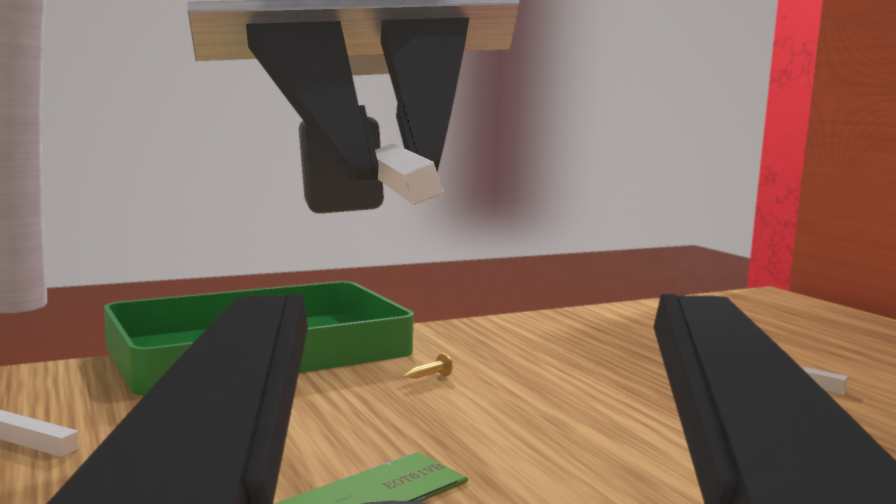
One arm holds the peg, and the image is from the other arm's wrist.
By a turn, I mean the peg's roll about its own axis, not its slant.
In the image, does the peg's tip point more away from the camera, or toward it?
Toward
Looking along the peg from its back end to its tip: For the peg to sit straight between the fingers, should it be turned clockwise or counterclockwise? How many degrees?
Counterclockwise, 17 deg
